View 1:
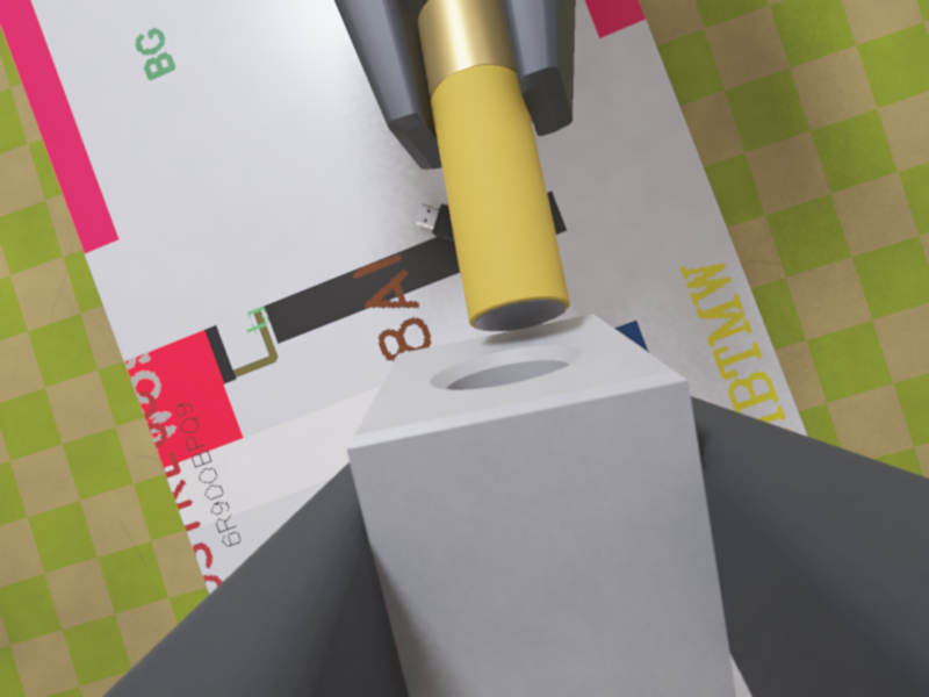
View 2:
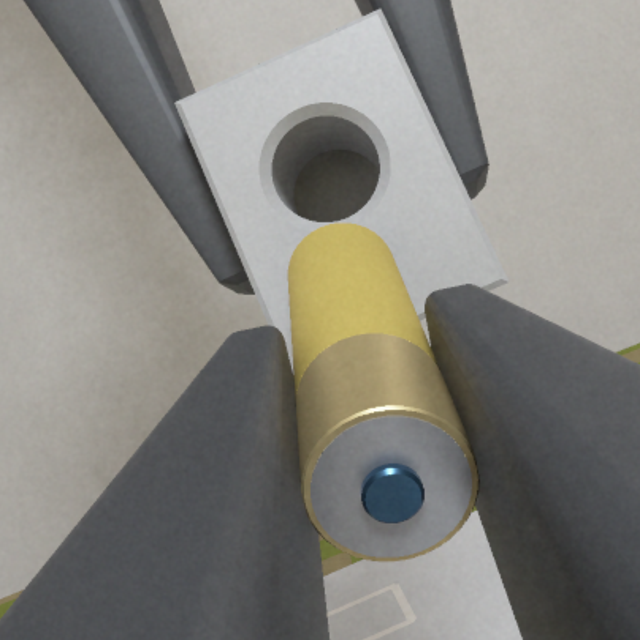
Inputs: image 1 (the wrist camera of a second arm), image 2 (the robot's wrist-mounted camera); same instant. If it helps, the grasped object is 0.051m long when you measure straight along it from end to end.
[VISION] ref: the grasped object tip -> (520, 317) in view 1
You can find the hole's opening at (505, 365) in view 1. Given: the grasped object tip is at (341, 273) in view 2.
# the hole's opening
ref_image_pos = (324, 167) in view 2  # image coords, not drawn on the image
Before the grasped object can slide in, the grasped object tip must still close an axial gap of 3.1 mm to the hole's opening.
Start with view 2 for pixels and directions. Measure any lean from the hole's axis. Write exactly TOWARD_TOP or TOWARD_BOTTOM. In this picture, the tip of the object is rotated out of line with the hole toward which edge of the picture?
TOWARD_TOP
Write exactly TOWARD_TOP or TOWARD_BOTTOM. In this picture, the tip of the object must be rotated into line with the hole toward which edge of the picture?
TOWARD_BOTTOM
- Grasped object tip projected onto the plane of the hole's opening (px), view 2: (343, 274)
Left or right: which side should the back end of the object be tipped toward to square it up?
Left
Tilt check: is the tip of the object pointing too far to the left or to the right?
left
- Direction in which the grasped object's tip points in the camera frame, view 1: [0.16, 0.96, -0.25]
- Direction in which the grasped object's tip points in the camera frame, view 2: [-0.03, -0.28, 0.96]
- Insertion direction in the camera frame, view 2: [0.12, 0.11, 0.99]
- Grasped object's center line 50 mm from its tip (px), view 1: (462, 17)
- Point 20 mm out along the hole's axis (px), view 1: (470, 196)
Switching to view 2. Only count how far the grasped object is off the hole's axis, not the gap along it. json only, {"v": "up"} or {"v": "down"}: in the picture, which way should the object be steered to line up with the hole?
{"v": "up"}
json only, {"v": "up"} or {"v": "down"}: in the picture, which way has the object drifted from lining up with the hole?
{"v": "down"}
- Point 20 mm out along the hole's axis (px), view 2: (308, 138)
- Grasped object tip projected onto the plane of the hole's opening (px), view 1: (524, 338)
